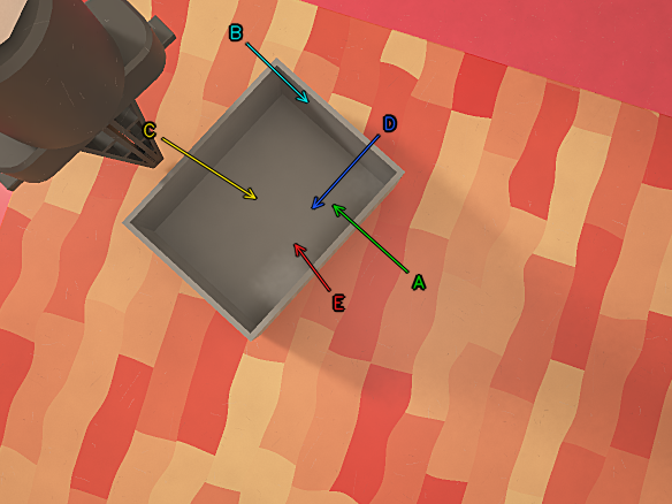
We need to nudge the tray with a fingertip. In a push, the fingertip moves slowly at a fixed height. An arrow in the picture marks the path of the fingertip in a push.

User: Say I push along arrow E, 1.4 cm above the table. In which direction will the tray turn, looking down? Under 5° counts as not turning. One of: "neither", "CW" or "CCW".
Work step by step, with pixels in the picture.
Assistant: The push goes from (329, 290) to (295, 245).
In the picture, it goes mostly up.
The center of mass is at (269, 205).
The push's line passes through the center of mass.
Pushing up, through the center of mass, slides it with almost no turn.
Answer: neither
